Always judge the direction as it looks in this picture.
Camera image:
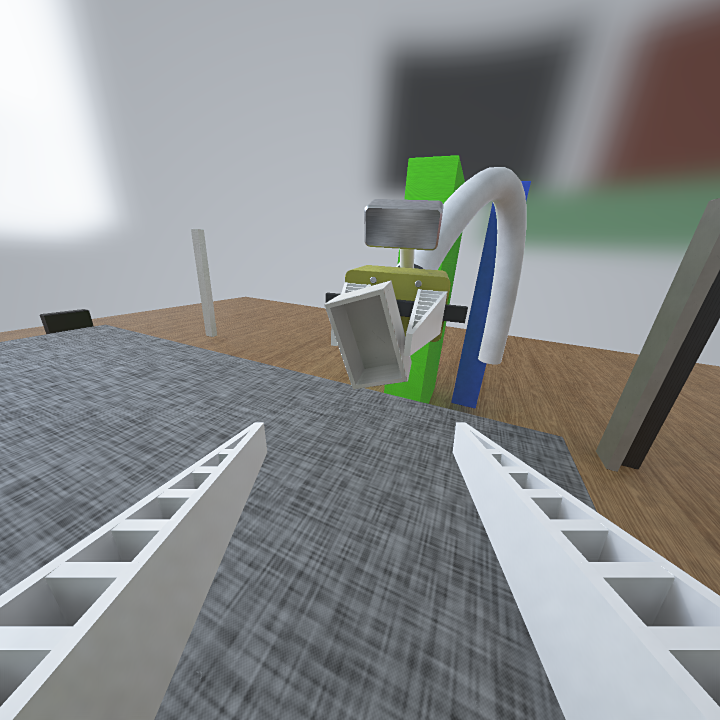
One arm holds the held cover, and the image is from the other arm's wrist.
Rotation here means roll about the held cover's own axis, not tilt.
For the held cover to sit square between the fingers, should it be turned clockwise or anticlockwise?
Clockwise
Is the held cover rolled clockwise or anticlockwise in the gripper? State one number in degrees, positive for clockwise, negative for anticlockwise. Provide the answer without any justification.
-20
